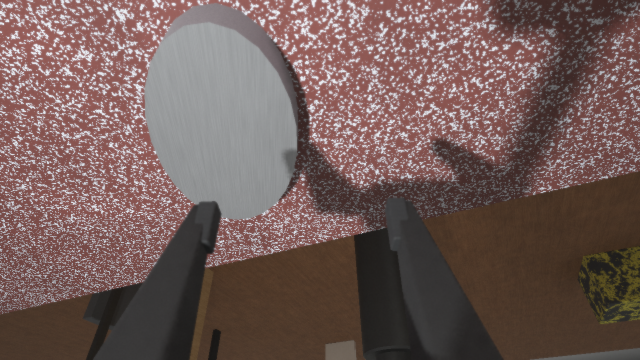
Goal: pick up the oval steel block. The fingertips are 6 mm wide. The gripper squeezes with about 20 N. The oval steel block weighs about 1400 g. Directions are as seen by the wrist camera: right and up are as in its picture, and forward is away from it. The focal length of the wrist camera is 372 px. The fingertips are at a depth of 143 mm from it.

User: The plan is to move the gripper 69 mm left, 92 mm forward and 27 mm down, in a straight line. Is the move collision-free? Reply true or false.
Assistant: true
